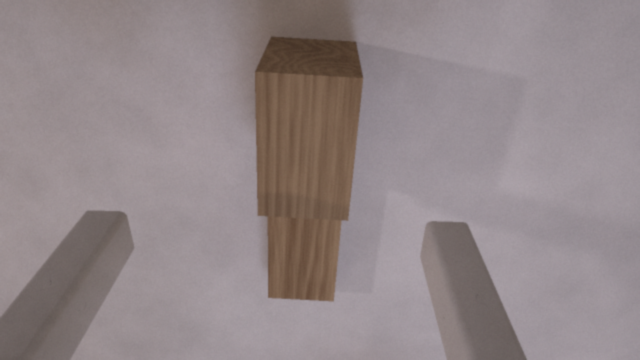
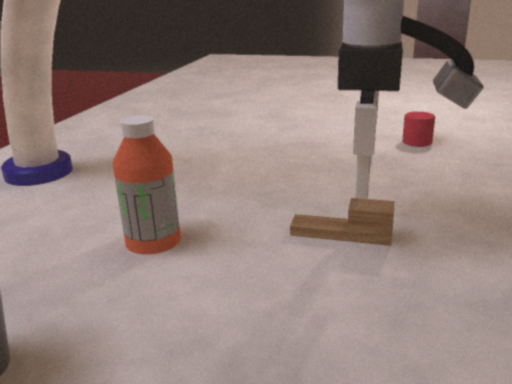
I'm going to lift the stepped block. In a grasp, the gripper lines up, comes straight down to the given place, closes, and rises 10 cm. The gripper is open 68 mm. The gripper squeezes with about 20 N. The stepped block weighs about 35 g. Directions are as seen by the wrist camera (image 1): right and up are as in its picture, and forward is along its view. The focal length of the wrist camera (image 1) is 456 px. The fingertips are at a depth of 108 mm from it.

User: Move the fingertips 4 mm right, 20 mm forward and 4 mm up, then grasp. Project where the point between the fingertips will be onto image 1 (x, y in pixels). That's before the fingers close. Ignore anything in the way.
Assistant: [300, 210]

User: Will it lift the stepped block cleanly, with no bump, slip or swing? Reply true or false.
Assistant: false

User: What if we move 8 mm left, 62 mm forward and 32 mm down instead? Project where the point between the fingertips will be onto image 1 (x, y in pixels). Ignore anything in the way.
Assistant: [270, 299]

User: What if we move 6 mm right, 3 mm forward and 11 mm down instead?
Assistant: [301, 278]
